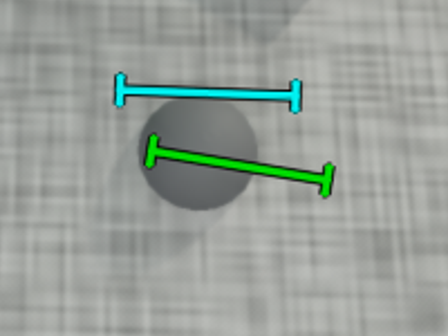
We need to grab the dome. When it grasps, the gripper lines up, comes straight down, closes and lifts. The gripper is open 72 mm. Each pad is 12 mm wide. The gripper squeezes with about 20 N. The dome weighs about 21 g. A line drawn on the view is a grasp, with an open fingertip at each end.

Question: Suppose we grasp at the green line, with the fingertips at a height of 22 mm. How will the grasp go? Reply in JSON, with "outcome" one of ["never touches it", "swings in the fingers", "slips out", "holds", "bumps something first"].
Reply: {"outcome": "slips out"}
